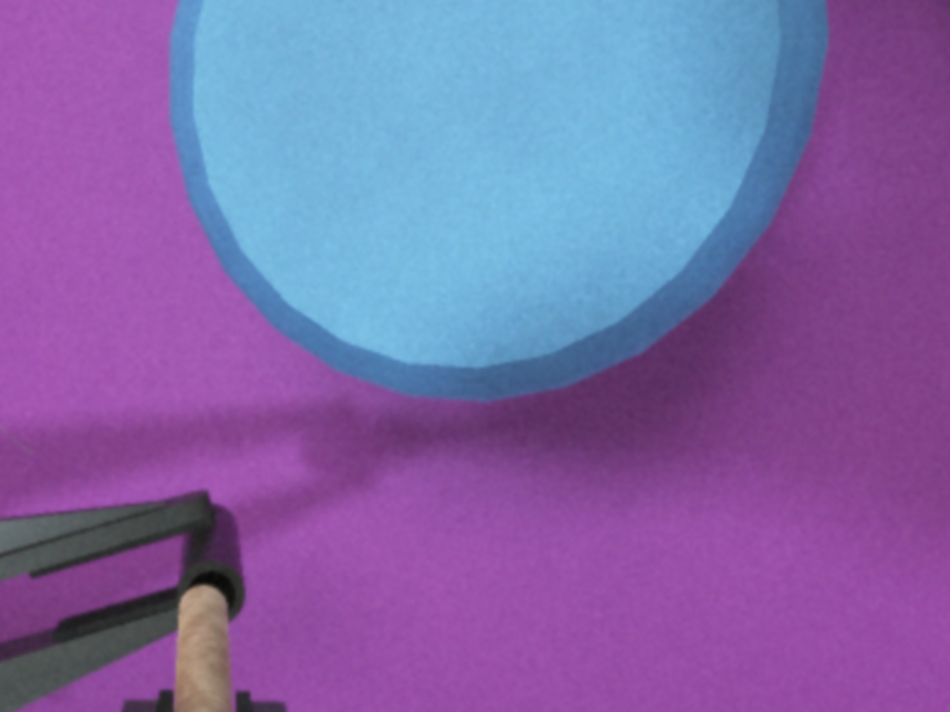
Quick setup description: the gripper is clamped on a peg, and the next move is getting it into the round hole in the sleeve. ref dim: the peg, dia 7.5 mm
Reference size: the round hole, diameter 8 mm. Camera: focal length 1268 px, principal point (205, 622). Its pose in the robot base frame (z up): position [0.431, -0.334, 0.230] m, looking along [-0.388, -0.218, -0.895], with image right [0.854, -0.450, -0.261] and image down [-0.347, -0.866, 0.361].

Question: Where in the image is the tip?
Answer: (203, 608)
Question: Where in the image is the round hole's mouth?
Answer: (211, 594)
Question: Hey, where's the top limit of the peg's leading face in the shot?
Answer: (203, 585)
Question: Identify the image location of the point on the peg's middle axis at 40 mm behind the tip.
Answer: (203, 706)
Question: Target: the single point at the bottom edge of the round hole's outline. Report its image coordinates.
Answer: (211, 618)
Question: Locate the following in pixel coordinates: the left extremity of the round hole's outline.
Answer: (186, 594)
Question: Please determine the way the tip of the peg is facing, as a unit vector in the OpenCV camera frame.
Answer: [0.00, -0.32, 0.95]
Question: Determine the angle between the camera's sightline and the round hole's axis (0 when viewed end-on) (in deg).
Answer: 14 deg
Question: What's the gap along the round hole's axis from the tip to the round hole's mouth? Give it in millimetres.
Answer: Can't tell exactly when looking along the axis: roughly 0 to 17 mm. A side view would help.
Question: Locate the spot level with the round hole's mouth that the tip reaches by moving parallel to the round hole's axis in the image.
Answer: (203, 595)
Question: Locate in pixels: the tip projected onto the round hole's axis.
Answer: (211, 607)
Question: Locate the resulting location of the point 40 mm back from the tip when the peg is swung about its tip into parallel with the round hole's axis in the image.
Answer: (202, 687)
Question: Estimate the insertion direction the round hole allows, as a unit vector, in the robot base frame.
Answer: [-0.28, 0.01, -0.96]
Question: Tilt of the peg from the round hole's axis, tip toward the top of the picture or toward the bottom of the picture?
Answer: up
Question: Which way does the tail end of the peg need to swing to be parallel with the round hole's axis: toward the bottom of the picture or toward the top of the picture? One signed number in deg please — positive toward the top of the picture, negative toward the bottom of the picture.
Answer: 4
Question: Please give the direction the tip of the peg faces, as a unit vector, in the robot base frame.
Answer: [-0.26, 0.08, -0.96]
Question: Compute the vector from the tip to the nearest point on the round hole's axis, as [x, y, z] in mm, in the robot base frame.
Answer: [1.1, -0.5, -0.3]
